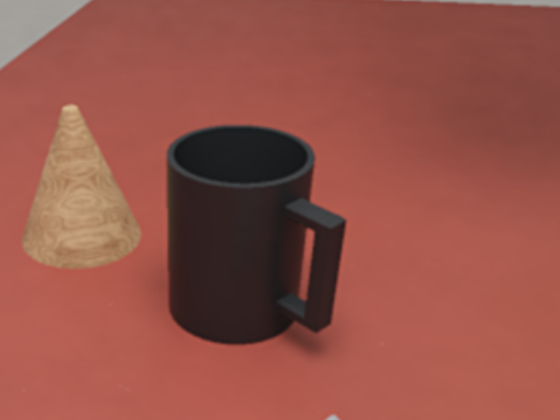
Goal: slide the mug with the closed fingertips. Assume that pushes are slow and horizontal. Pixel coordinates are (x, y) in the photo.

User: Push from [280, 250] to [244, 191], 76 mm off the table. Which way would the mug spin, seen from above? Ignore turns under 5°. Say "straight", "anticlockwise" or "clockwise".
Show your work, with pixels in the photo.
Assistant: In the photo, it goes mostly up.
The center of mass is at [243, 248]. Projected to the push's height, it's at [246, 192].
The push's line passes through the center of mass.
Pushing up, through the center of mass, slides it with almost no turn.
Answer: straight
